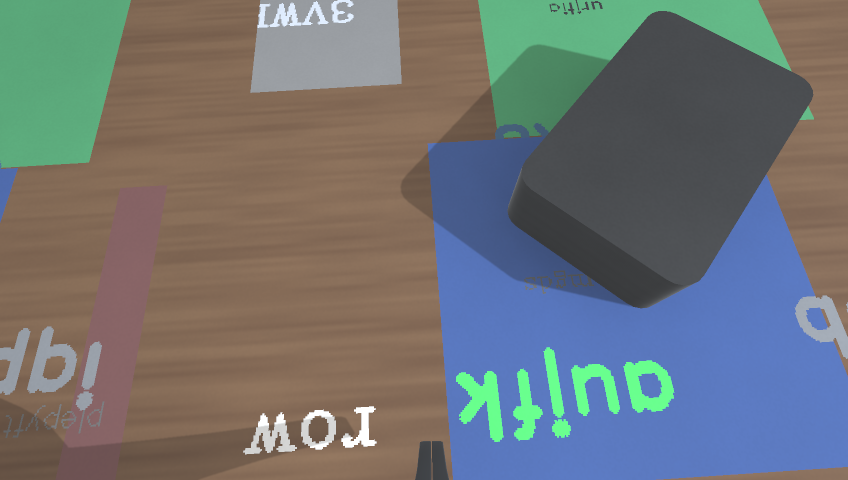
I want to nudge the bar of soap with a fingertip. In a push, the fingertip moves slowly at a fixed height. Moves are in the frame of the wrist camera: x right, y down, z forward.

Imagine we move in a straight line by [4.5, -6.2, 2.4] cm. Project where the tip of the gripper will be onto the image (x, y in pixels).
[593, 180]

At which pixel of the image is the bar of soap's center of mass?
[652, 153]

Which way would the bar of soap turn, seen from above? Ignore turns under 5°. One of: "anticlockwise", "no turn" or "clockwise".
clockwise

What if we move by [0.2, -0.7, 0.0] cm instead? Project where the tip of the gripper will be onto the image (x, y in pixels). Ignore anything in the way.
[440, 417]
